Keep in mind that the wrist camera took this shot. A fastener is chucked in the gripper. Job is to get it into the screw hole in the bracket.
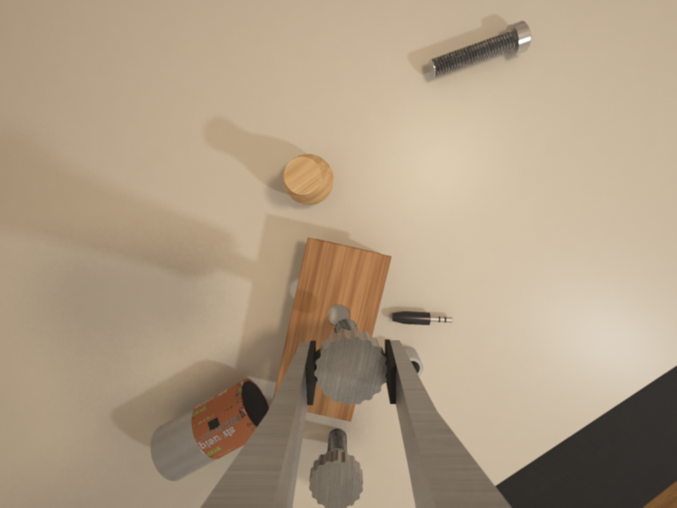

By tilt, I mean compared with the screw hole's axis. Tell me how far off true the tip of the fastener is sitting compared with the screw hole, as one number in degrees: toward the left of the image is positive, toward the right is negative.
3°

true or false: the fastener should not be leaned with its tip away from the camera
false

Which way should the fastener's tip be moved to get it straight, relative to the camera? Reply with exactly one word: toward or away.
away

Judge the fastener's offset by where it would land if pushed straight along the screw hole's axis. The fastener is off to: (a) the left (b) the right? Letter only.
b

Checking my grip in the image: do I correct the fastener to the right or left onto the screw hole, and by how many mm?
Left, 4 mm

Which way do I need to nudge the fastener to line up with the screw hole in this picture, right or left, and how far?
Left, 4 mm
